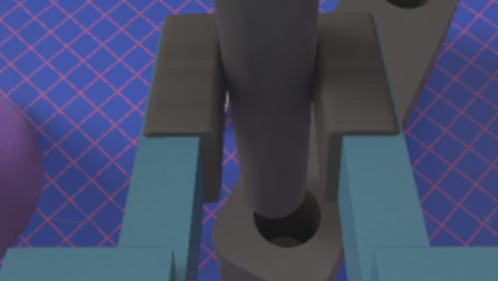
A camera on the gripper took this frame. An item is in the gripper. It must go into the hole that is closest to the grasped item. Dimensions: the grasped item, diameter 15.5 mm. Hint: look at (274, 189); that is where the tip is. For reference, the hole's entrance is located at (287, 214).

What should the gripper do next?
Shift the item 3 mm right and 4 mm to the near side. Then slide it straight in.
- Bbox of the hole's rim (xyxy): [253, 183, 320, 247]
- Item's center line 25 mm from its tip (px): (272, 149)
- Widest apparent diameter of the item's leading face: 48 px
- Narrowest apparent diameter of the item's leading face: 45 px
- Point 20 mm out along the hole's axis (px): (289, 185)
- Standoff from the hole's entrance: 6 mm
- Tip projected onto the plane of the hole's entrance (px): (274, 198)
